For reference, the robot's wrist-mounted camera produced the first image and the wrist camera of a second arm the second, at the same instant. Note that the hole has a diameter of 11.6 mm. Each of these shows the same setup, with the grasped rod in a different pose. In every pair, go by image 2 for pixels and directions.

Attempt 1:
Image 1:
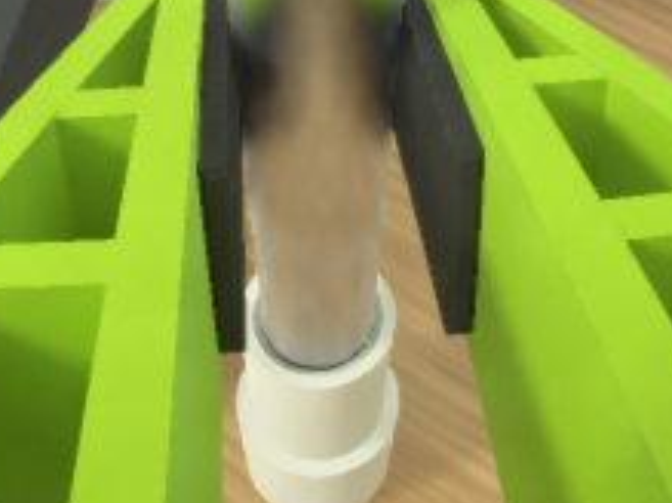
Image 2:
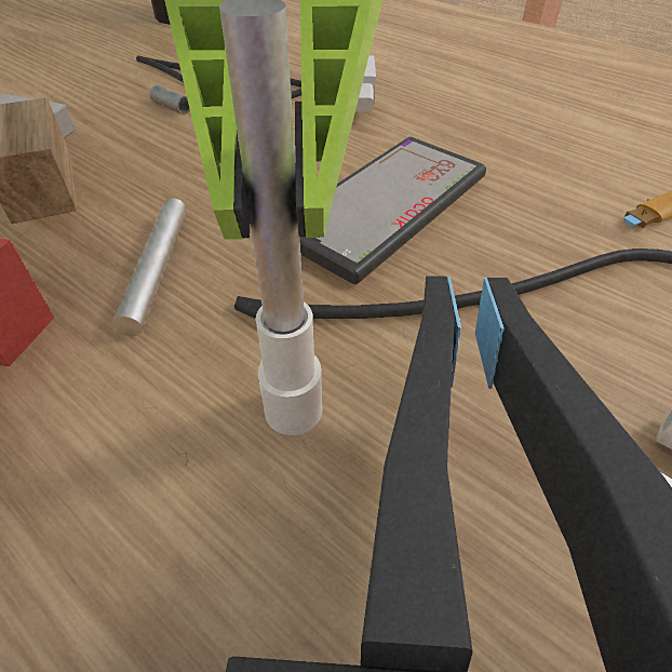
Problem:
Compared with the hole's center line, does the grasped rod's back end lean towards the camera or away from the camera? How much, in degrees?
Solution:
0°

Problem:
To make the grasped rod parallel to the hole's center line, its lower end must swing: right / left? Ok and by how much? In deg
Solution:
0°

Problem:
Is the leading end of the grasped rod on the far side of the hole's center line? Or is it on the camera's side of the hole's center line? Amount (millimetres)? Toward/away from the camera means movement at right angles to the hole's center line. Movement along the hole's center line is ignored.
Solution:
0 mm

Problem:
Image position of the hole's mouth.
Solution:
(284, 316)

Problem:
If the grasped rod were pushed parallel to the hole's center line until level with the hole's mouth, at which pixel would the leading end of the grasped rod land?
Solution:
(284, 316)

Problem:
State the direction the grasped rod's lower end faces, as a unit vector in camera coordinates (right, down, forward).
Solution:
[-0.01, 0.70, 0.72]

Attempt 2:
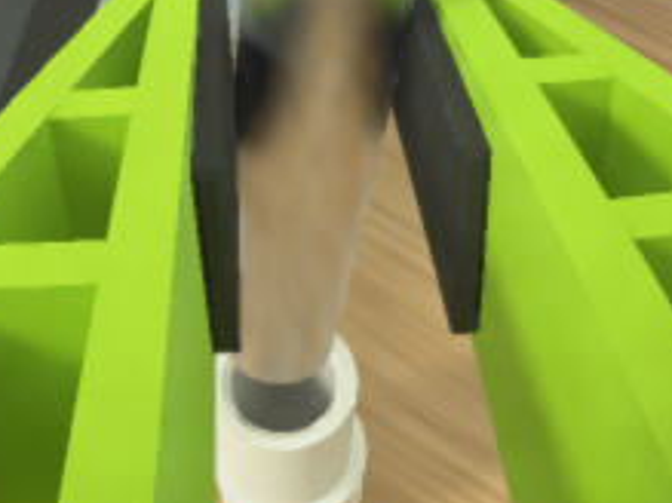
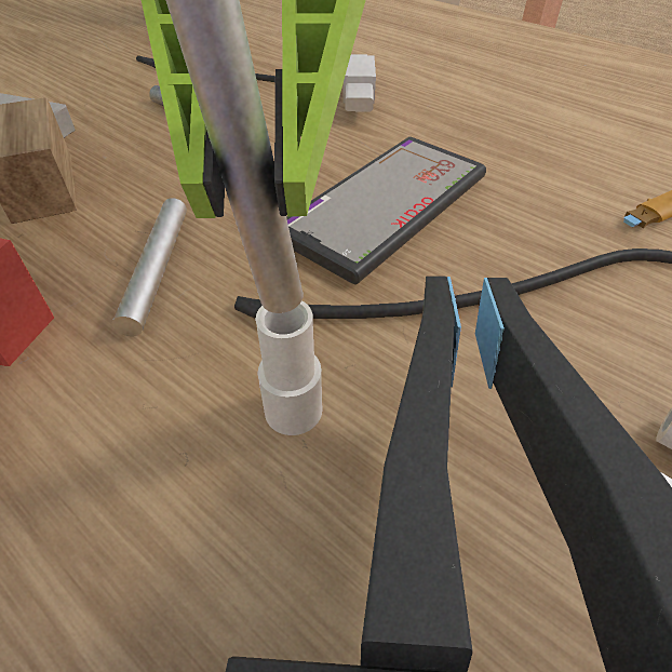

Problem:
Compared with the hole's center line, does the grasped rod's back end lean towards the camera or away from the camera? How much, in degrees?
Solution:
towards, 2°

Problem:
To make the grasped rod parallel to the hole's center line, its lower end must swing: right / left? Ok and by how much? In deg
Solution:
left, 6°

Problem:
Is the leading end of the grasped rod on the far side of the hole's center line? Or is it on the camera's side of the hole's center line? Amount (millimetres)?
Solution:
camera's side, 2 mm

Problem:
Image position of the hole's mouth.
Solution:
(284, 316)

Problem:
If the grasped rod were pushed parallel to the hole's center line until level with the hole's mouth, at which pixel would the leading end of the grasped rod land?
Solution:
(284, 320)

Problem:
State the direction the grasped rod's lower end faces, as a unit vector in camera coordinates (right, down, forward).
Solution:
[0.09, 0.65, 0.75]

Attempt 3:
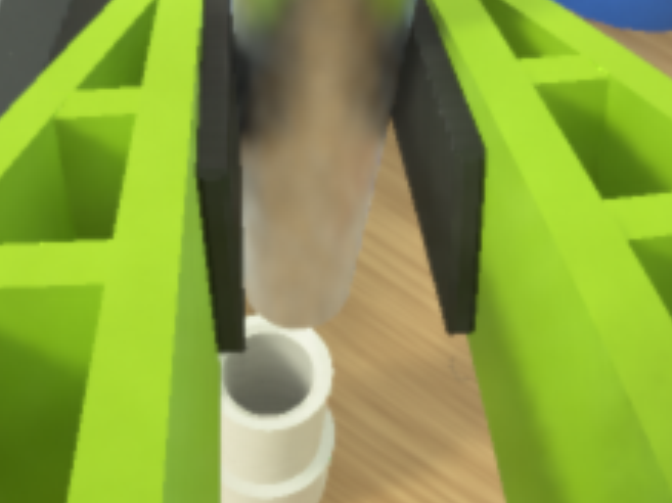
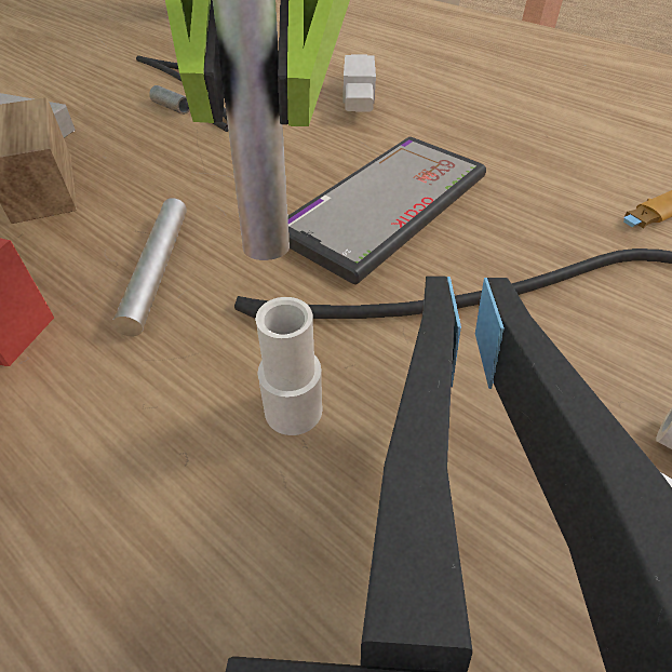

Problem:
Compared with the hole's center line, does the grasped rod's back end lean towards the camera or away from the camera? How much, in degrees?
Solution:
away, 7°

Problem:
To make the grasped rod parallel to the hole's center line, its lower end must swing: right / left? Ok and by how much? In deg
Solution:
right, 1°

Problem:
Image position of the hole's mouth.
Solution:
(284, 316)

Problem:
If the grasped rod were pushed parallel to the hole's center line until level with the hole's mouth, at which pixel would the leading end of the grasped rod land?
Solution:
(274, 317)

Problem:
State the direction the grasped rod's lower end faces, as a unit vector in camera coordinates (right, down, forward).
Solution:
[-0.02, 0.78, 0.62]

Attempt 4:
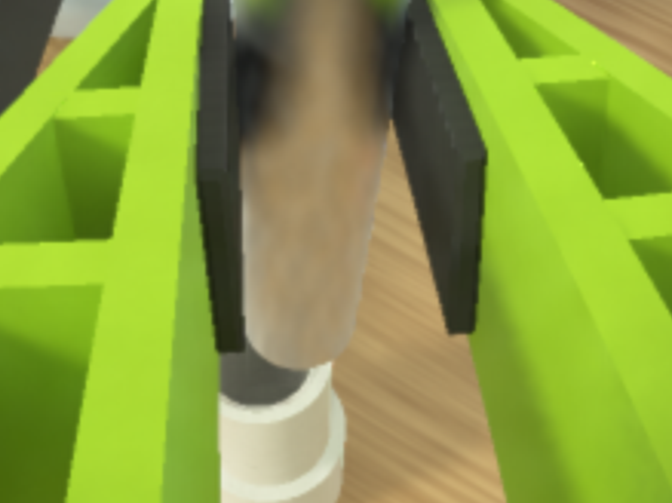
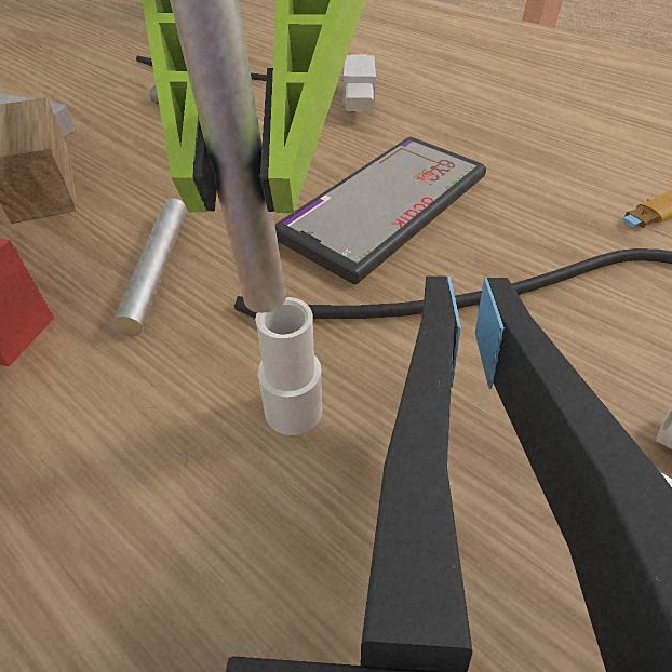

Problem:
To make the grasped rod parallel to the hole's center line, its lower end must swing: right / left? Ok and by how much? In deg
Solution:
left, 3°

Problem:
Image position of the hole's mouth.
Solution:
(284, 316)

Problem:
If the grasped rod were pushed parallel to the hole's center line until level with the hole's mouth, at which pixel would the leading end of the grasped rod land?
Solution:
(267, 317)

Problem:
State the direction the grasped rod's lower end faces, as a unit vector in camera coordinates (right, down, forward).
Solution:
[0.03, 0.69, 0.72]

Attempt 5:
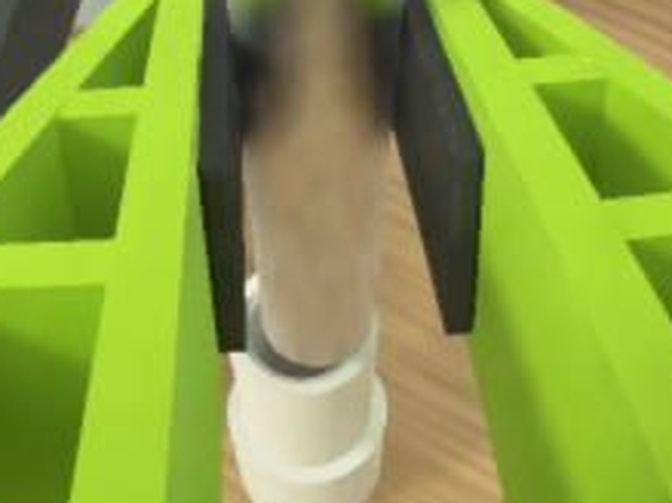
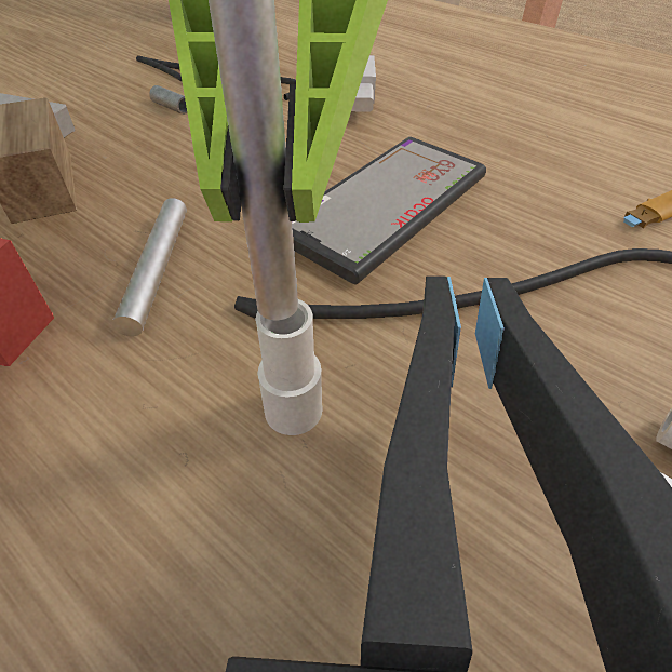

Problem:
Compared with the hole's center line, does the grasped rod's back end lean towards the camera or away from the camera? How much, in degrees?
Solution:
away, 1°

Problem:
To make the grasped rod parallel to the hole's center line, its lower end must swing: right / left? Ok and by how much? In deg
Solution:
0°

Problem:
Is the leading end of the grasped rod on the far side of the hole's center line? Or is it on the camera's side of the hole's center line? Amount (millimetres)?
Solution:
far side, 1 mm

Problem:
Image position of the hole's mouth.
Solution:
(284, 316)

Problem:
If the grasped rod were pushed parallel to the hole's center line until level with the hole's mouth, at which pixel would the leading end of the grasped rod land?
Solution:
(278, 314)

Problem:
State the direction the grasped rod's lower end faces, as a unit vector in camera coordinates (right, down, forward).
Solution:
[0.00, 0.71, 0.70]

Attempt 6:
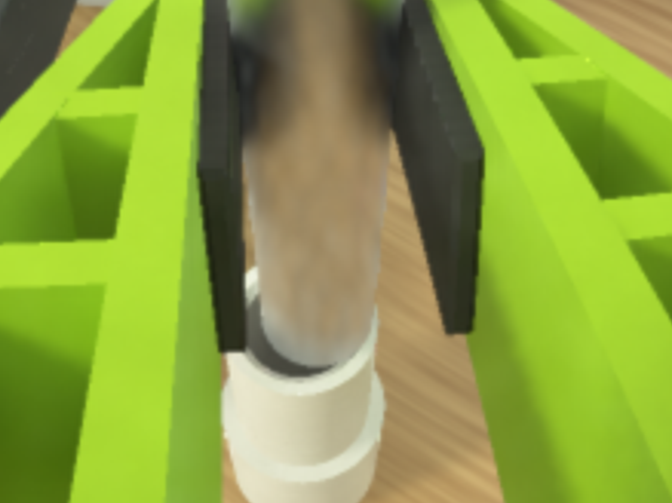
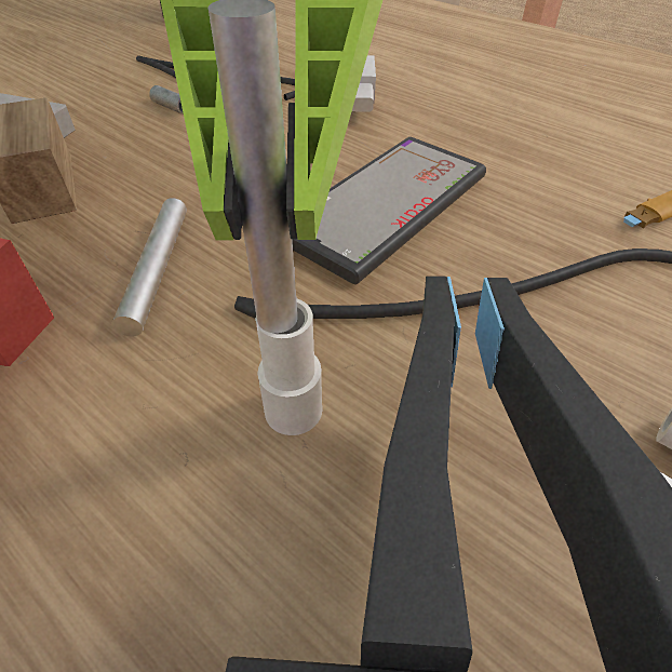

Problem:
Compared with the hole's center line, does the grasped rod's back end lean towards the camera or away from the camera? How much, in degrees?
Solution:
0°

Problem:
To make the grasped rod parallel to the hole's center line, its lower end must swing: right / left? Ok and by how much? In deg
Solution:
0°

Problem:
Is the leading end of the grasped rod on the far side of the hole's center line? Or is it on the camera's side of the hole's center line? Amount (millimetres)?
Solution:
0 mm

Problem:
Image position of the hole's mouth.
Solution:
(284, 316)

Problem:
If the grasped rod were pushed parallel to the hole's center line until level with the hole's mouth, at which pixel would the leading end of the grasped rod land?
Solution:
(277, 318)

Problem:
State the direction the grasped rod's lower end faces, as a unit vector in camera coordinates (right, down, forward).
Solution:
[-0.01, 0.70, 0.72]
